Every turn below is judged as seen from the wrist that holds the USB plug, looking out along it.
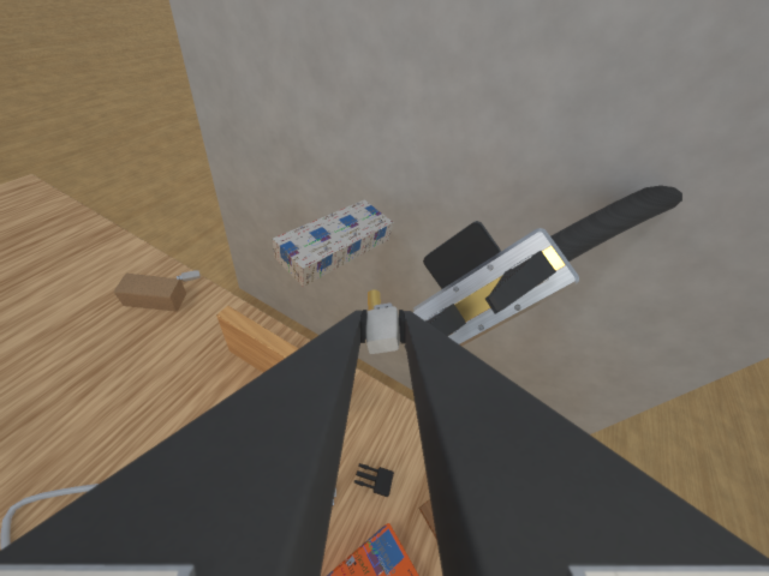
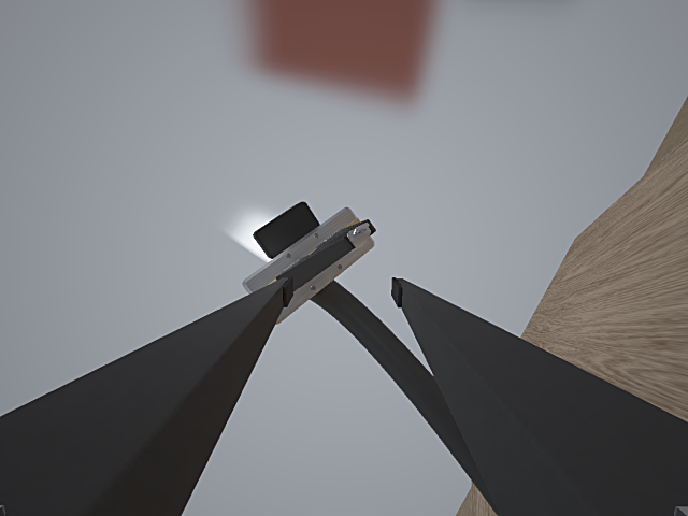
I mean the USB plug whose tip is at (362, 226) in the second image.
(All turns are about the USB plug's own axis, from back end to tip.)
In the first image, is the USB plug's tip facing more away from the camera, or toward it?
away
